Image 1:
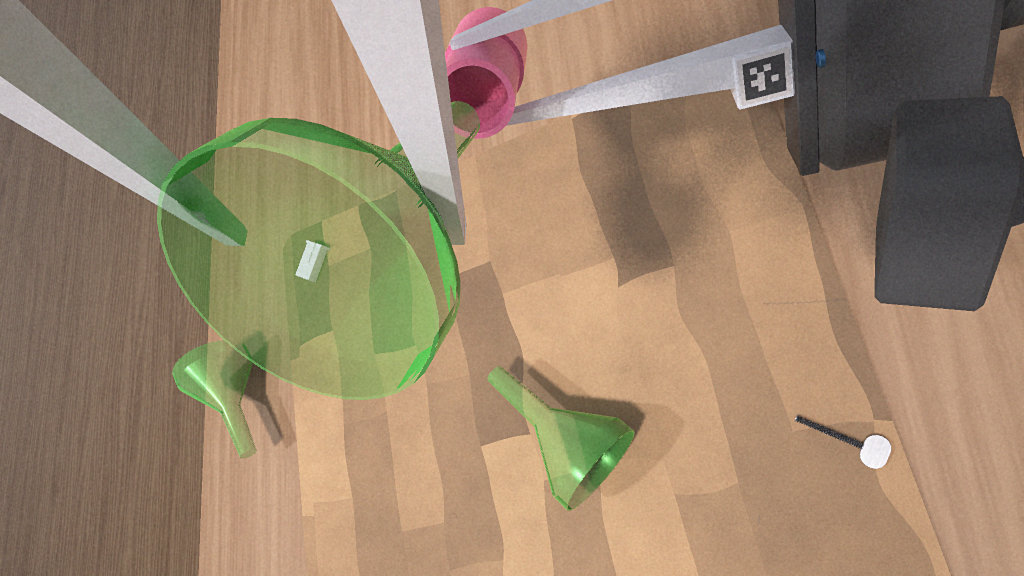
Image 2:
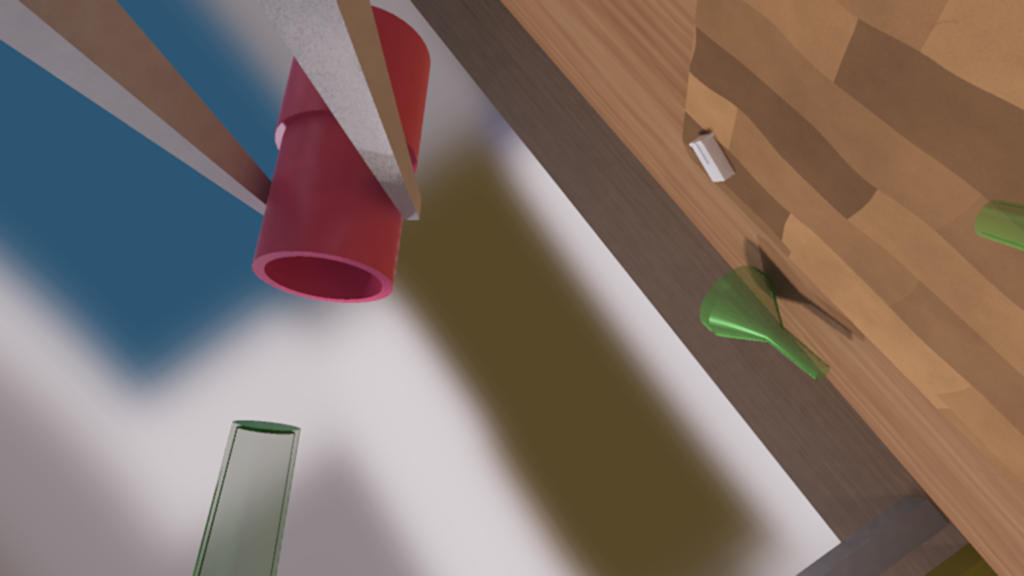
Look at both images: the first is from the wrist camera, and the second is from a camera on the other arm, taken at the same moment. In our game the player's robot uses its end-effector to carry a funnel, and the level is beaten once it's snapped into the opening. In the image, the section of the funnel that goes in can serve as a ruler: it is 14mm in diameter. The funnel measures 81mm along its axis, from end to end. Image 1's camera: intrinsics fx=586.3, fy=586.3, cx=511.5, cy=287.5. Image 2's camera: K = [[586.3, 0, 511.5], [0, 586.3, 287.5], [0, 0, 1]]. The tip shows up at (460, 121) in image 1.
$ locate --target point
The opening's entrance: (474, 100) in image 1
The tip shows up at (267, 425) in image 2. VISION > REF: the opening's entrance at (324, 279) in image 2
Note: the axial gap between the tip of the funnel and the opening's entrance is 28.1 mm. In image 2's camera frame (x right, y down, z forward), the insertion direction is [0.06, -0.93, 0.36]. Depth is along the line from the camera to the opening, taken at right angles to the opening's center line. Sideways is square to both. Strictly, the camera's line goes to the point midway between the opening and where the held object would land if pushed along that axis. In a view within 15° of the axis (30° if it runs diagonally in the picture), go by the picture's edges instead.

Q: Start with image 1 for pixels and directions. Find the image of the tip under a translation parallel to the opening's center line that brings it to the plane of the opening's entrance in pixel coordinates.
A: (472, 84)
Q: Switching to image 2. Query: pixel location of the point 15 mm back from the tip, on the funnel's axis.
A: (248, 514)
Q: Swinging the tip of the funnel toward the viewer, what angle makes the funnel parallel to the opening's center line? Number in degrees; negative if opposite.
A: -13.0
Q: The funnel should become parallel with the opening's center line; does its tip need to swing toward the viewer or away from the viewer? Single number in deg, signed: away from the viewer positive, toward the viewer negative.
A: 13.0
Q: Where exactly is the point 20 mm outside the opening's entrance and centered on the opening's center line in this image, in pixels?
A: (305, 382)
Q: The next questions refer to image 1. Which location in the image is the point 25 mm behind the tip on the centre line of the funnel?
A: (425, 157)
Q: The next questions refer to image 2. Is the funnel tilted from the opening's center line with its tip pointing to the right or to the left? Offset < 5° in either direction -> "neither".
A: neither
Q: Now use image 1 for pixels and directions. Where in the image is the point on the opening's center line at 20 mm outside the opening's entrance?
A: (466, 126)
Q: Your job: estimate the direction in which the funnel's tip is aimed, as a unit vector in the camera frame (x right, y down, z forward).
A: [0.28, -0.57, 0.77]
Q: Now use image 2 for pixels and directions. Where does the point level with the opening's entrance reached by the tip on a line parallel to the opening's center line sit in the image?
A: (297, 276)
